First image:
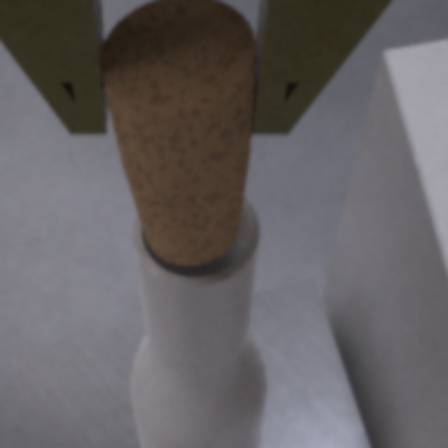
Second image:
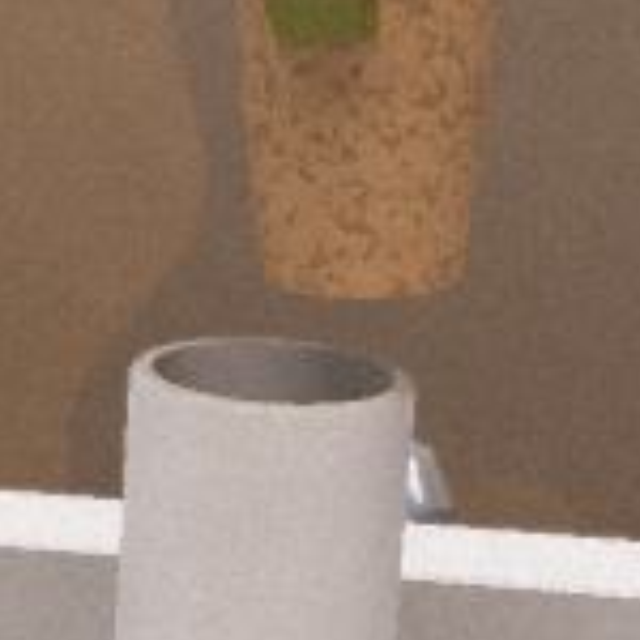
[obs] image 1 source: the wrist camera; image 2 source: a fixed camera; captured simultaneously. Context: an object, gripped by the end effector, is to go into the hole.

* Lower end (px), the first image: (192, 225)
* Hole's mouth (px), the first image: (195, 229)
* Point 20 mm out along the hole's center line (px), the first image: (193, 126)
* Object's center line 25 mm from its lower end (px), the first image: (178, 67)
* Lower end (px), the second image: (361, 272)
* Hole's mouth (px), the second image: (273, 372)
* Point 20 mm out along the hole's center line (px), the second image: (292, 100)
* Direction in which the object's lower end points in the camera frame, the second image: [0.02, 0.96, 0.29]
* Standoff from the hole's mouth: 8.2 mm
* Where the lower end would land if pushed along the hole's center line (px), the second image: (352, 383)
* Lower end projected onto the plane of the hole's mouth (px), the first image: (192, 261)

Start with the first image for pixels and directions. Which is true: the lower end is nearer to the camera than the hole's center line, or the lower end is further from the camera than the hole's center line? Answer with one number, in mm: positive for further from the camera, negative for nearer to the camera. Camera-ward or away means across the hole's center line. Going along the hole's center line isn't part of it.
-6.0

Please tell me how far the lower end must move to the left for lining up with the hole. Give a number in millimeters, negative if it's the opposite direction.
-0.6

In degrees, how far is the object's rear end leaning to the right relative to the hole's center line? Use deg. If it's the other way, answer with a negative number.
-3

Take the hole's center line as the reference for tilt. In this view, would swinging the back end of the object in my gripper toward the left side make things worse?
Yes

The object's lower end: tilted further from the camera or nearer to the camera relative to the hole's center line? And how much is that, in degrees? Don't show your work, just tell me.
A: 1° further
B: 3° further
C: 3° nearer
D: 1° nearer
C

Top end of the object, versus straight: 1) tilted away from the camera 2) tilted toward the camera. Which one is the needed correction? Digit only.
2

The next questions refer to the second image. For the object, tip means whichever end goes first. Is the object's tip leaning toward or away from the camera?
It's leaning away from the camera.

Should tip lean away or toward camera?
toward
